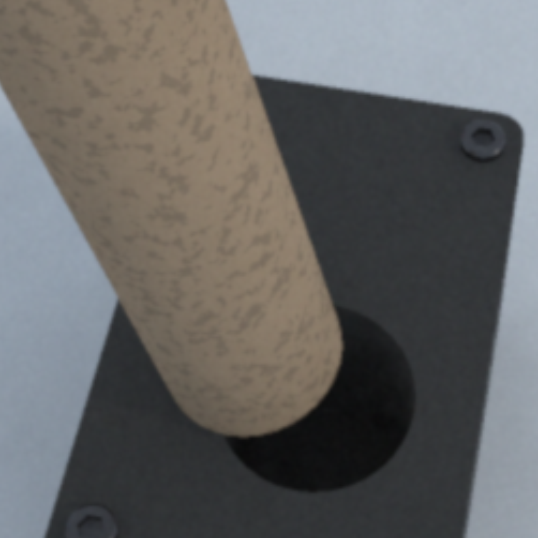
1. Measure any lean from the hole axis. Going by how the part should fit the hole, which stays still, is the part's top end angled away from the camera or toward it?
The top end is angled 3.2 degrees away from the camera.
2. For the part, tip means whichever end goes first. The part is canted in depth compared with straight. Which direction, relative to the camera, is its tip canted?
Toward the camera
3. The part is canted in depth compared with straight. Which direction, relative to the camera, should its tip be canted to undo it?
Away from the camera
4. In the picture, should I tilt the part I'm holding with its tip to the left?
Yes
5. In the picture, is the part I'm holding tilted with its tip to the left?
No
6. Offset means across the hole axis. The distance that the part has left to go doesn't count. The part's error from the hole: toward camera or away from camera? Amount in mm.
Away from camera, 5.8 mm.
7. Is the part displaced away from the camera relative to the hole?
Yes
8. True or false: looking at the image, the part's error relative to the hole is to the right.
False
